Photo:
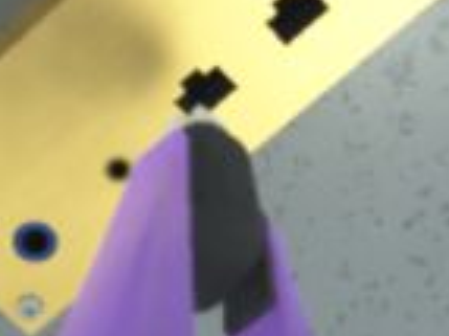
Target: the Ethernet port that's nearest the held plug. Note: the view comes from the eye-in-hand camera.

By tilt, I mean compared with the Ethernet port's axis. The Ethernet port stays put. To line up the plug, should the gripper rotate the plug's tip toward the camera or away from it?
Rotate the tip 2° toward the camera.

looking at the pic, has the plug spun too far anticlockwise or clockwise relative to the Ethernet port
anticlockwise

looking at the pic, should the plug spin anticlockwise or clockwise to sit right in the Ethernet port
clockwise

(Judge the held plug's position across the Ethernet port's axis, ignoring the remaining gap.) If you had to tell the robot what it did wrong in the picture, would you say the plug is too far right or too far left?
I'd say it's too far left.
